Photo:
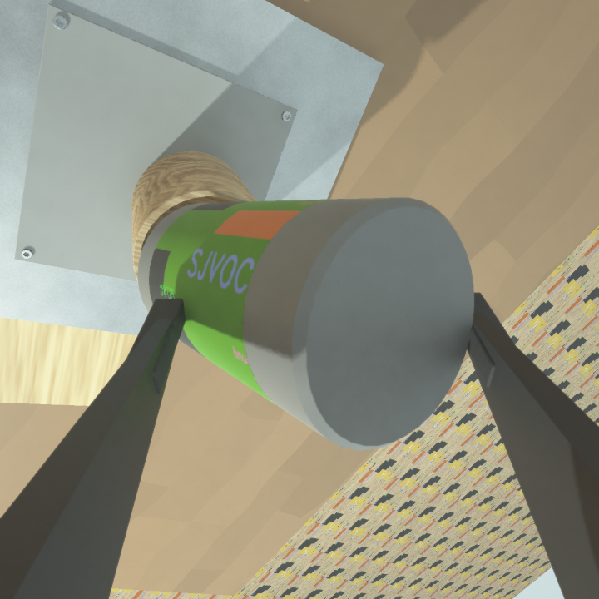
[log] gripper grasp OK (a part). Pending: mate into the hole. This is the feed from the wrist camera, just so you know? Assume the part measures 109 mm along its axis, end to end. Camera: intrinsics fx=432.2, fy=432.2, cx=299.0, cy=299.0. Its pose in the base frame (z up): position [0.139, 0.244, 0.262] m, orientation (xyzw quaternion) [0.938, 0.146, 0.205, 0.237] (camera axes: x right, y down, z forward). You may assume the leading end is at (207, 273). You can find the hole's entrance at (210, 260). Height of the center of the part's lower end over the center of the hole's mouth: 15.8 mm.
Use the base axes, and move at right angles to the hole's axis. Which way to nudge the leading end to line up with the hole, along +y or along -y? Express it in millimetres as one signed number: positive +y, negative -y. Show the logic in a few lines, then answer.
Move right ≈ 3.1 mm, along [0.84, 0.54, 0.00]
Move to the far side ≈ 2.7 mm, along [0.54, -0.84, 0.00]
y: 3.1 × 0.54 + 2.7 × -0.84 = -0.6 mm
=> -0.6
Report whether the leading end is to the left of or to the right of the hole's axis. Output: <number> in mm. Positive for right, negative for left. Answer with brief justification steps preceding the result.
Leading end at (207, 273), hole at (210, 260)
Gap along the axis ≈ 15.8 mm
Pushed straight in, it lands at (202, 257)
Its miss has a component of 6.8 px left
Scale that way ≈ 2.2 px/mm
Offset = 6.8 / 2.2 = 3.1 mm
=> -3.1
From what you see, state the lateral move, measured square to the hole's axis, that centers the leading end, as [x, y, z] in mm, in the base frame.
[4.0, -0.6, 0.0]
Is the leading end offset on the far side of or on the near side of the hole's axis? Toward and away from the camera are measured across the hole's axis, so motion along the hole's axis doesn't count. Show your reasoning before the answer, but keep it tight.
Leading end at (207, 273), hole at (210, 260)
Gap along the axis ≈ 15.8 mm
Pushed straight in, it lands at (202, 257)
Its miss has a component of 5.3 px to the near side
Scale that way ≈ 1.96 px/mm
Offset = 5.3 / 1.96 = 2.7 mm
=> Near side
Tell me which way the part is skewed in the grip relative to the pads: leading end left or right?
Left
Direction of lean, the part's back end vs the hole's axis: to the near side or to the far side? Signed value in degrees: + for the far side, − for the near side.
-14
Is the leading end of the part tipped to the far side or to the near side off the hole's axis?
Far side
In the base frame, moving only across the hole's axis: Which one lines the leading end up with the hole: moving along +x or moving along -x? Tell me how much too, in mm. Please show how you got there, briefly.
Move right ≈ 3.1 mm, along [0.84, 0.54, 0.00]
Move to the far side ≈ 2.7 mm, along [0.54, -0.84, 0.00]
x: 3.1 × 0.84 + 2.7 × 0.54 = 4.1 mm
=> +x, 4.1 mm
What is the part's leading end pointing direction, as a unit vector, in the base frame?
[-0.18, -0.38, -0.91]
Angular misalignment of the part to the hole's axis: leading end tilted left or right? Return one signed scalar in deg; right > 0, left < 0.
-21
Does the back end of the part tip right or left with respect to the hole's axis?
Right
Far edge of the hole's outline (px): (227, 312)
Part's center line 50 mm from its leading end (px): (268, 291)
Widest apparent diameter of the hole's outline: 134 px
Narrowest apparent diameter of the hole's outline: 119 px
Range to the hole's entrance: 20.5 cm
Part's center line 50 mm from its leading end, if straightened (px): (228, 341)
